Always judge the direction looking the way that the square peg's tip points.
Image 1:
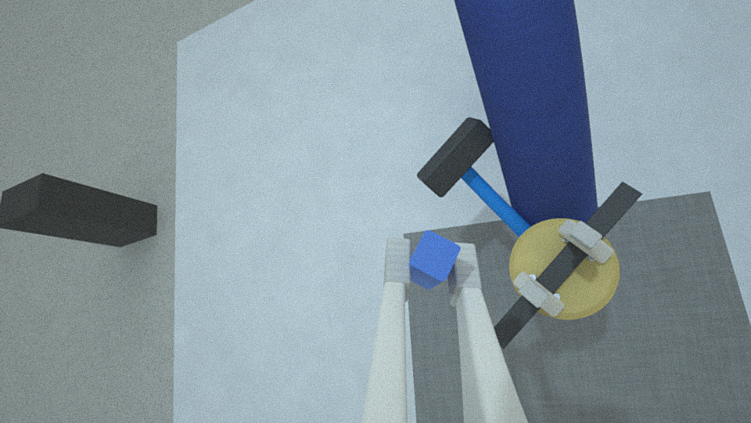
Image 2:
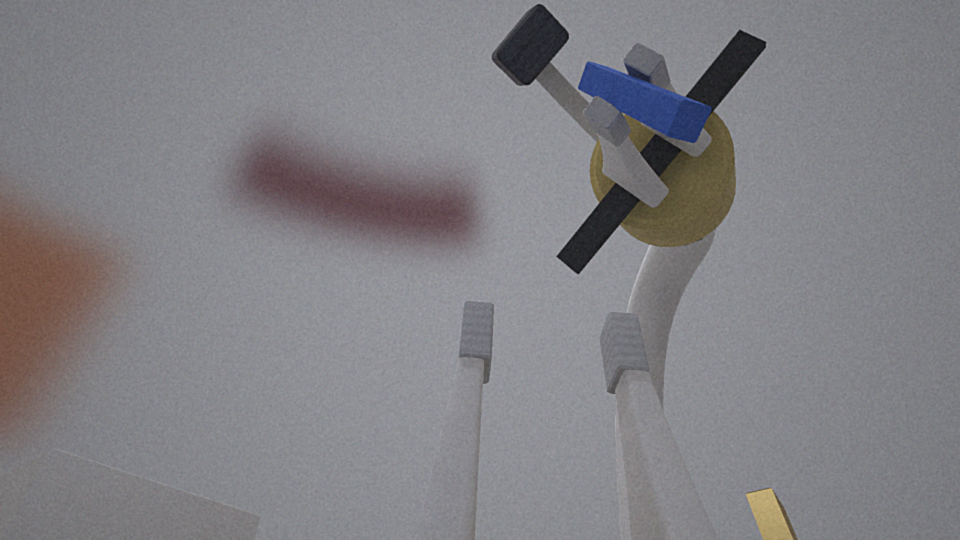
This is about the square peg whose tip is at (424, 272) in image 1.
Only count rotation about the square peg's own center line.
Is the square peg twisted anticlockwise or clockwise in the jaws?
clockwise

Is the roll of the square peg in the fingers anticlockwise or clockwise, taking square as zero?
clockwise

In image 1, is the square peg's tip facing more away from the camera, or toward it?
away
